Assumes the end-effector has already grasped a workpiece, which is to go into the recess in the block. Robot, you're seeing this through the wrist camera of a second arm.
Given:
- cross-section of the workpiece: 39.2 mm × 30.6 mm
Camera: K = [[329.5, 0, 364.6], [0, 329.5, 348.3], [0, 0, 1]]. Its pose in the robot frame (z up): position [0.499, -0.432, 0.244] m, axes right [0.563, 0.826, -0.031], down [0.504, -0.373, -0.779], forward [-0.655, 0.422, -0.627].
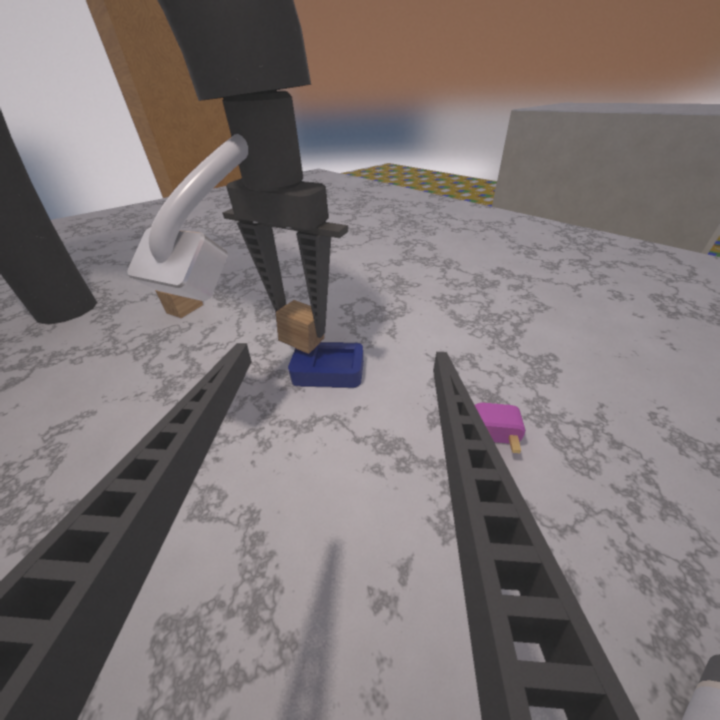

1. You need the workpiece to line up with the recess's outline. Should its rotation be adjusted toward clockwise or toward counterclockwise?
It should be adjusted toward counterclockwise.
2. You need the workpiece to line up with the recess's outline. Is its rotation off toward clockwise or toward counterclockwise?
It's off toward clockwise.
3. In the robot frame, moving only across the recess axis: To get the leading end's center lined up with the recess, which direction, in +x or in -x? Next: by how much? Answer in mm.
+x, 37.0 mm
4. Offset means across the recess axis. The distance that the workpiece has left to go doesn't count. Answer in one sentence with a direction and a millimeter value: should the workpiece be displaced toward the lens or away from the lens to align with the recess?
It should be displaced 27.2 mm toward the lens.
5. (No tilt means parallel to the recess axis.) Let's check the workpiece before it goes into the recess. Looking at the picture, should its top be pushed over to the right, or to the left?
Left
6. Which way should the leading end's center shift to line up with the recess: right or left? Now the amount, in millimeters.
Right, 31.0 mm
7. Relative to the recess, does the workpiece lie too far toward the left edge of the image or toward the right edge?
It lies too far toward the left edge.
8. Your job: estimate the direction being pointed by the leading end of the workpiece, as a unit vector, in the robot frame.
[-0.07, -0.10, -0.99]
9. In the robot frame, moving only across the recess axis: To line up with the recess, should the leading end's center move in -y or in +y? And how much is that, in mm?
+y, 18.3 mm
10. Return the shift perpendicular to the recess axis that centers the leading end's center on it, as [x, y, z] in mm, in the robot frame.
[37.0, 18.3, 0.0]
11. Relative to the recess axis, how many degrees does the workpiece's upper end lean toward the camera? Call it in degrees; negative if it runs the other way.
2
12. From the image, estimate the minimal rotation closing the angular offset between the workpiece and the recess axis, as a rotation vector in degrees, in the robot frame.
[6, -4, 0]
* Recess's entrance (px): (333, 356)
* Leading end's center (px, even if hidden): (301, 340)
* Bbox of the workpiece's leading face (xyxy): [279, 328, 323, 353]
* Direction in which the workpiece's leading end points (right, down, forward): [-0.09, 0.77, 0.63]
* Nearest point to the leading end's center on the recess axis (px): (333, 351)
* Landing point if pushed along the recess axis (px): (302, 345)
